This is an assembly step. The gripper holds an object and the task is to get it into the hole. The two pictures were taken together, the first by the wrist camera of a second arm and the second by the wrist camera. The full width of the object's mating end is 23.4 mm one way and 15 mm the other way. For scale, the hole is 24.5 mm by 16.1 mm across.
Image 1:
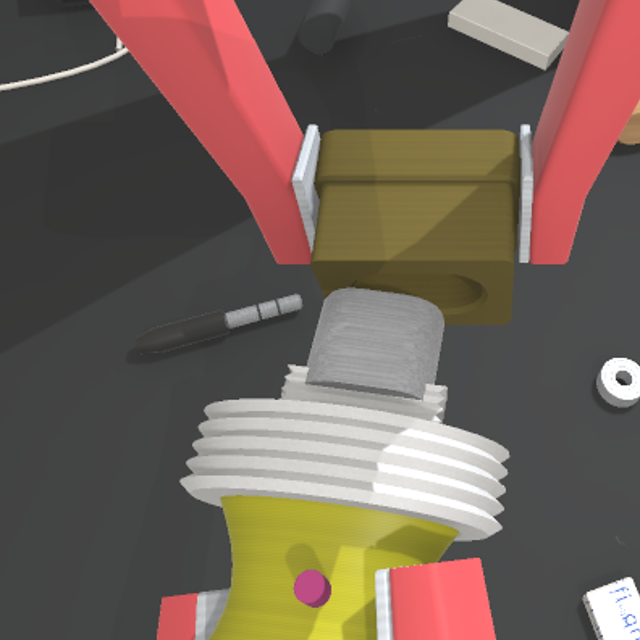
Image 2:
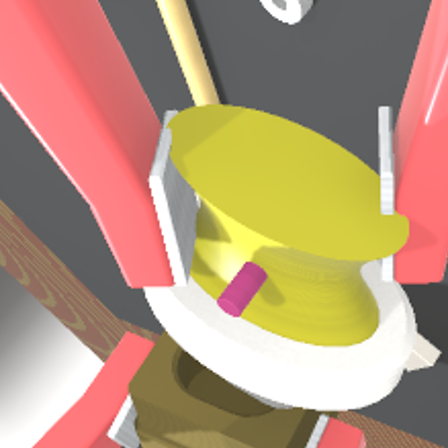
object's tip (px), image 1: (385, 308)
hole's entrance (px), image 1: (418, 295)
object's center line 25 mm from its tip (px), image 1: (357, 436)
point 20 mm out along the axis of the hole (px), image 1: (412, 397)
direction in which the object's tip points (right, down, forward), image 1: [0.11, -0.85, 0.52]
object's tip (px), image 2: (266, 367)
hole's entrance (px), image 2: (233, 369)
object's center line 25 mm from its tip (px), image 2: (272, 311)
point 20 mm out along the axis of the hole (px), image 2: (224, 320)
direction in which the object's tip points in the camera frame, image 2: [-0.14, 0.50, 0.85]
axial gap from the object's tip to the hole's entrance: 1.4 mm
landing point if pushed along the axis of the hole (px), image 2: (267, 370)
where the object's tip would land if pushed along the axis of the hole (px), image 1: (386, 301)
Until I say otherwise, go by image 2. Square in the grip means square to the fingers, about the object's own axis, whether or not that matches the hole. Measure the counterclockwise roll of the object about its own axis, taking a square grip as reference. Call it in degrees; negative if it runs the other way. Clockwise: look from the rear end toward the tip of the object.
-29
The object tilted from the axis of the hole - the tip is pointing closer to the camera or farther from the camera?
farther
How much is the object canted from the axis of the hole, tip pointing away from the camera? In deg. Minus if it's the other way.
5
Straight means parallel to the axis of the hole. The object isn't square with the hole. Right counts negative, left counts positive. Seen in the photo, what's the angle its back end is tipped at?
-4°
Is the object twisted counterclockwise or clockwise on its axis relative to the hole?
clockwise
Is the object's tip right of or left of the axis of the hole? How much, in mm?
7.0 mm right
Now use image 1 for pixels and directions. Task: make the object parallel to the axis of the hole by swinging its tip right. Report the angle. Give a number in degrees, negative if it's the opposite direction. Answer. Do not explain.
-7
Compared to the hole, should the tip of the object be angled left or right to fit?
Left.
